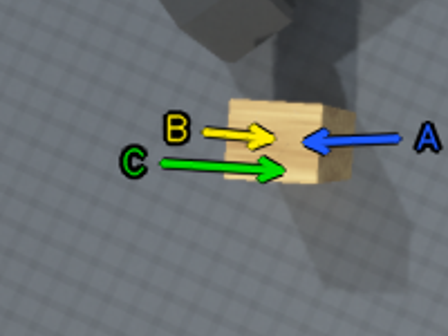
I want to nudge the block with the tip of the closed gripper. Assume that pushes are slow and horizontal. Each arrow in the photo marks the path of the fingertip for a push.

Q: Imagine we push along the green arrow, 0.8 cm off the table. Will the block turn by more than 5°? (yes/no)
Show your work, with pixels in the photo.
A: The push goes from (163, 163) to (279, 170).
In the photo, it goes mostly right.
The center of mass is at (295, 142). Projected to the push's height, it's at (307, 143).
The push's line passes below the center of mass.
Pushing right, below the center of mass, turns it counterclockwise.
Answer: yes
